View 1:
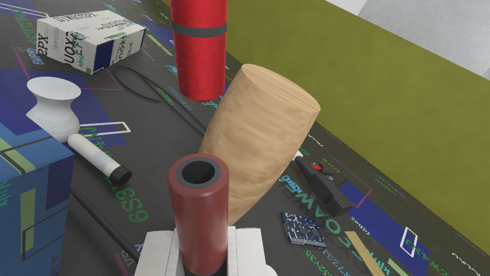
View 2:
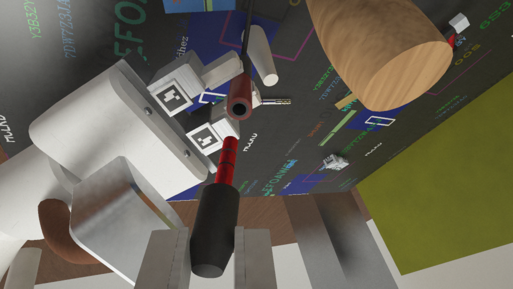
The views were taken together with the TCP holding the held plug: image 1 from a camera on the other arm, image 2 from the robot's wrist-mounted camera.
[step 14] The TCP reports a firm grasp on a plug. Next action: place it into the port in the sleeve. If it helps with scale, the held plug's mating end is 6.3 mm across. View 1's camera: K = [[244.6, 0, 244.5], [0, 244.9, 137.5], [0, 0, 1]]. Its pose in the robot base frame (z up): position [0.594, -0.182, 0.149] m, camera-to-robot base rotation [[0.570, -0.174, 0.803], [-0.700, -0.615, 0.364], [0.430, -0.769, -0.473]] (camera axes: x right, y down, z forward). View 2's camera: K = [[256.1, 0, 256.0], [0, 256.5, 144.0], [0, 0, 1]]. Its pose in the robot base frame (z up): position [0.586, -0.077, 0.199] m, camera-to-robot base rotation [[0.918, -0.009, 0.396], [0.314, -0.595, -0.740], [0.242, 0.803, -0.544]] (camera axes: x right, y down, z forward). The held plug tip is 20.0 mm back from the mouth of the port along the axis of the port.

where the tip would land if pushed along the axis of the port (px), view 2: [233, 116]
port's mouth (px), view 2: [239, 109]
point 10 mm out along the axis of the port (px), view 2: [238, 120]
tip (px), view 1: [202, 93]
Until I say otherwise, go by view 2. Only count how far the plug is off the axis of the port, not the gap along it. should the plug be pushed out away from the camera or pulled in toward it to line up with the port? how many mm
pulled in toward the camera, 4.2 mm
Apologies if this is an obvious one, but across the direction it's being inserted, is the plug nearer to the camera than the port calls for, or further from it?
further
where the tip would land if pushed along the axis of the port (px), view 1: [207, 188]
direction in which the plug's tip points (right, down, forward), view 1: [-0.08, 0.75, 0.65]
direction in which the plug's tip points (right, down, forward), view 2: [0.04, -0.65, 0.76]
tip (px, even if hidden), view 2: [231, 140]
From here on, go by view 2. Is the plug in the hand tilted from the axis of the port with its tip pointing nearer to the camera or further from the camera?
nearer
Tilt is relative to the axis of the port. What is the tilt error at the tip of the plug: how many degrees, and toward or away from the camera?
4° toward the camera
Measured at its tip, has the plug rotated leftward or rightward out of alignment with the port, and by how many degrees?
Rightward, 3°
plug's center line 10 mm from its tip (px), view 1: [199, 19]
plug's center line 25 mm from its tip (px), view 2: [223, 184]
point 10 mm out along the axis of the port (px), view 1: [195, 132]
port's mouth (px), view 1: [198, 171]
